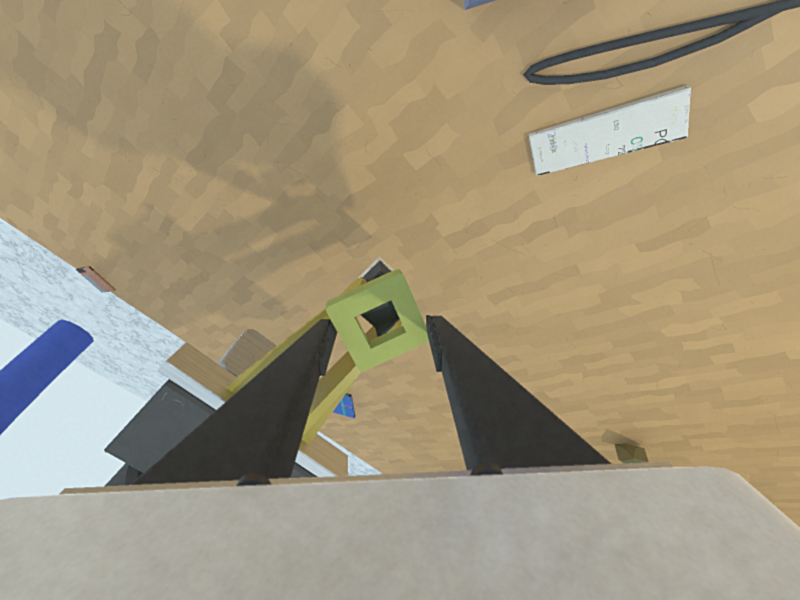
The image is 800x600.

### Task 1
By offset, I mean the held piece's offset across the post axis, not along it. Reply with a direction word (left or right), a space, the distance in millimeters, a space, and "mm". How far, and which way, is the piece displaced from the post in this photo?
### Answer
left 1.3 mm

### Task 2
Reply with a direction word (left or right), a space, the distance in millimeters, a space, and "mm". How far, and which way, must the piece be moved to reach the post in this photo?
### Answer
right 1.3 mm

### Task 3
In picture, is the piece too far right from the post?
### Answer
No

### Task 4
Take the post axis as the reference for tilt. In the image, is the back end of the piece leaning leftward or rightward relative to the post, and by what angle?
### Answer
Rightward, 6.9°

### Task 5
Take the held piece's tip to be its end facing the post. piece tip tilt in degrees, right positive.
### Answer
-6.9

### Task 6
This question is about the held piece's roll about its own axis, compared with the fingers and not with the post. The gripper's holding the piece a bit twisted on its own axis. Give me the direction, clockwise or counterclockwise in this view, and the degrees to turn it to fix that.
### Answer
Clockwise, 21.3°

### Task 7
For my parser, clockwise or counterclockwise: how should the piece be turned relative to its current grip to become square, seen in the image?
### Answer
clockwise

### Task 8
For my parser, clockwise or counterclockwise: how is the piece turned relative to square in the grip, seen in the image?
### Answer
counterclockwise

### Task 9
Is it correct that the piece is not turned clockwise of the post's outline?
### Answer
No

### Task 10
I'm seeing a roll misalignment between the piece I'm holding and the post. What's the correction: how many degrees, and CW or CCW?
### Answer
22.3° CCW

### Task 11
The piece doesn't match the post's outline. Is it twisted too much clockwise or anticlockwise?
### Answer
clockwise

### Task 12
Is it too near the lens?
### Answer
Yes

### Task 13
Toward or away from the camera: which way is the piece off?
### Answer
Toward the camera

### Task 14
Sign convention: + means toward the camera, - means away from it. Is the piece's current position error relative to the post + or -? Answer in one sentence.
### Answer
The error is +.
